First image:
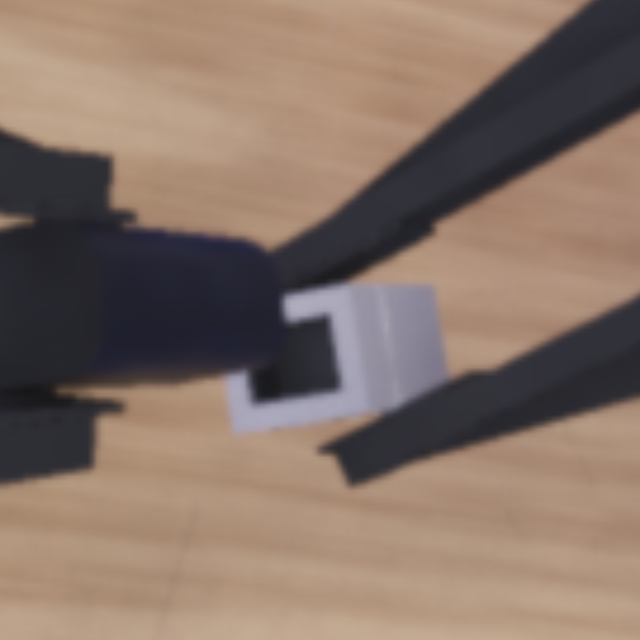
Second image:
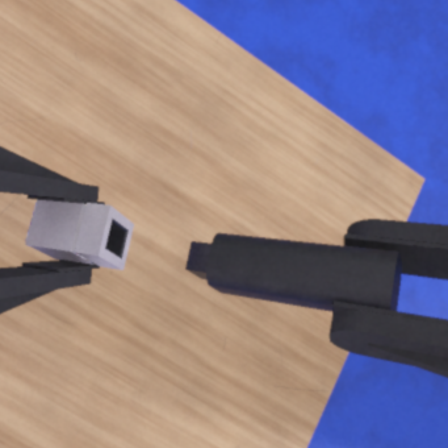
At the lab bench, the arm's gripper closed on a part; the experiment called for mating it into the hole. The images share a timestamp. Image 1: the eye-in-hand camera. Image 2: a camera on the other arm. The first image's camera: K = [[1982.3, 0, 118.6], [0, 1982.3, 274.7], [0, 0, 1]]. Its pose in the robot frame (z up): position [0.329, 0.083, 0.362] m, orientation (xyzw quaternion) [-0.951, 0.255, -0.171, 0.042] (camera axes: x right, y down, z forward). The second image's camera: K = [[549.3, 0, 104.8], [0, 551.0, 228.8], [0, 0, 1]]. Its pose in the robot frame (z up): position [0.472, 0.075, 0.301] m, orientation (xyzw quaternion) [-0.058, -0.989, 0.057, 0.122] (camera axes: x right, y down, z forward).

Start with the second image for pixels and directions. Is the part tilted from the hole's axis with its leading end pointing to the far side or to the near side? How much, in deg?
far side, 5.2 deg

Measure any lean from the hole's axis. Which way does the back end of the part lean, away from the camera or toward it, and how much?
Toward the camera, 5.2 degrees.
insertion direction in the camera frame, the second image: [-0.88, -0.11, 0.46]
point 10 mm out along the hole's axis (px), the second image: (146, 243)
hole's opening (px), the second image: (117, 239)
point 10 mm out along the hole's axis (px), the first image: (252, 363)
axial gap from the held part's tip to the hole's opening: 29.1 mm
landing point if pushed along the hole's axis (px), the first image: (346, 310)

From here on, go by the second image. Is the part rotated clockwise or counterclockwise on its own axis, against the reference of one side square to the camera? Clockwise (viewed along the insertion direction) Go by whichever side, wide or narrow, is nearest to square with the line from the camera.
clockwise
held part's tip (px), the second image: (195, 260)
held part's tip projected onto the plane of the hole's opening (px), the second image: (102, 246)
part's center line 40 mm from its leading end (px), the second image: (353, 281)

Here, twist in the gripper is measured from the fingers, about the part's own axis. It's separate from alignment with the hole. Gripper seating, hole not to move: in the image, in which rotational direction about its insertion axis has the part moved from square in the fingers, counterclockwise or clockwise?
Counterclockwise

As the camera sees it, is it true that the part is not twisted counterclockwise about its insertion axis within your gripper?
No
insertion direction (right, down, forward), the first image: [0.53, 0.00, 0.85]
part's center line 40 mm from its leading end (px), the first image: (58, 308)
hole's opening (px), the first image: (290, 360)

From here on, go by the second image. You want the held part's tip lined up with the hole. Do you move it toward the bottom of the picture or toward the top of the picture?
up
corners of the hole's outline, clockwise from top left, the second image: (112, 220), (127, 231), (121, 257), (106, 247)

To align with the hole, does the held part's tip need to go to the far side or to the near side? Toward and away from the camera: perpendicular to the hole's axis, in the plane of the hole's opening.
far side

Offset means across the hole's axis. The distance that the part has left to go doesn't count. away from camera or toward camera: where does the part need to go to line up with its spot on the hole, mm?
away from camera, 9.5 mm
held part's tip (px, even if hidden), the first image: (232, 313)

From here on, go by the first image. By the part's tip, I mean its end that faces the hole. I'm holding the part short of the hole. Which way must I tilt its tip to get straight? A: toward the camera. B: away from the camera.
A

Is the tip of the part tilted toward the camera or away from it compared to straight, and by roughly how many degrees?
Away from the camera, 5.1°
